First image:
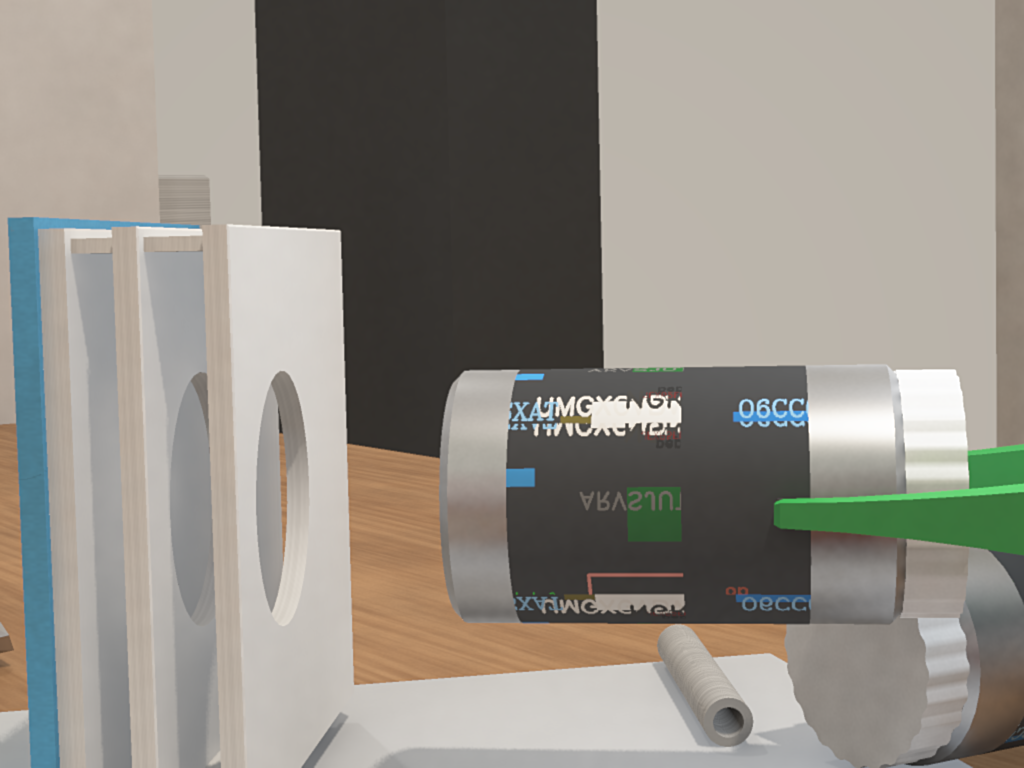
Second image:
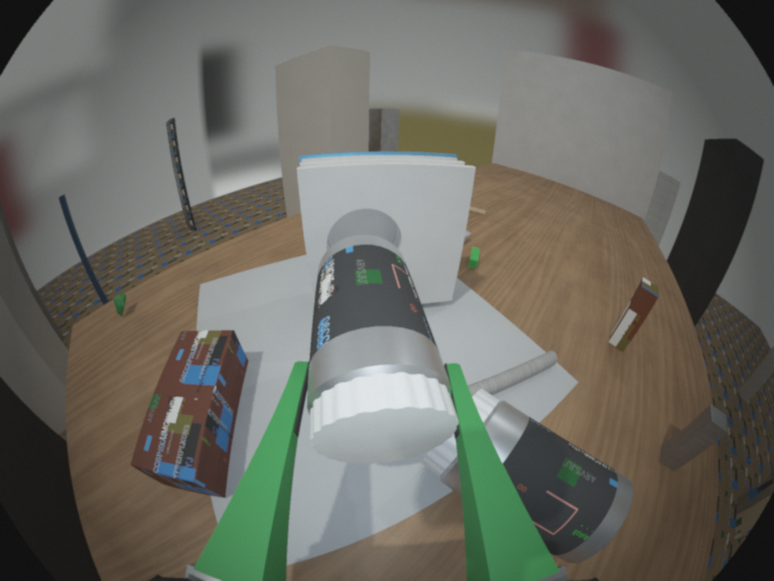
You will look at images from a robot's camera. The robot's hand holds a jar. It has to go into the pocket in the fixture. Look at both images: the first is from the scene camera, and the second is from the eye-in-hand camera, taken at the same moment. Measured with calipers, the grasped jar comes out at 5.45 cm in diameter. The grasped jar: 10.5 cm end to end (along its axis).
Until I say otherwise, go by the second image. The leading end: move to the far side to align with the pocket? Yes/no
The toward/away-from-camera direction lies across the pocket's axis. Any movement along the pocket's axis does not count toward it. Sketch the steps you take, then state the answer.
The second image: leading end at (362, 273), pocket at (364, 244)
The first image: leading end at (459, 496), pocket at (284, 497)
Let g be the gap along the axis, d the offset away from the second image's camera, and s the offset to the right in the second image
s ≈ -6.2 mm
In the second image it looks 16.8 mm out along the axis: 0.47 g + 0.88 d + 0.03 s = 16.8
In the first image it looks 37.6 mm out along the axis: 0.98 g + 0.07 d + 0.2 s = 37.6
Solving: g = 39.8 mm, d = -1.9 mm
Final answer: Yes
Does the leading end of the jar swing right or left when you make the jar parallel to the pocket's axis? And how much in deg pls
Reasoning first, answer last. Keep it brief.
Leading end at (362, 273)
50 mm back along its center line: (369, 331)
If it were straight, that would be at (374, 331)
The difference has a component of 5.0 px left
At about 2.11 px/mm, that's 5.0 / 2.11 = 2.4 mm
Its rear end leans asin(2.4 / 50) = 3° that way, so its leading end points right
Final answer: Left, 3°
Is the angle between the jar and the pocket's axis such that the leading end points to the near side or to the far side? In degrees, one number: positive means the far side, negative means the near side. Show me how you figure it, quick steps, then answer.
If it were straight, the jar would be seen about 34° from end-on
It's seen about 33° from end-on
Its rear end leans 34 - 33 = 1° to the near side, so its leading end points to the far side
Final answer: +1
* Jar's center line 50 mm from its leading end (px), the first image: (690, 494)
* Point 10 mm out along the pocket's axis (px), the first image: (328, 497)
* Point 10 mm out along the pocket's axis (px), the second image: (366, 250)
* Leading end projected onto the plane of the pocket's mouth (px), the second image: (356, 244)
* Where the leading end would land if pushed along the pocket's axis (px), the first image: (278, 498)
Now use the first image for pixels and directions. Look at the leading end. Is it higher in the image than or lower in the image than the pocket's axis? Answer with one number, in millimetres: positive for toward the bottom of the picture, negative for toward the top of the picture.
+0.1
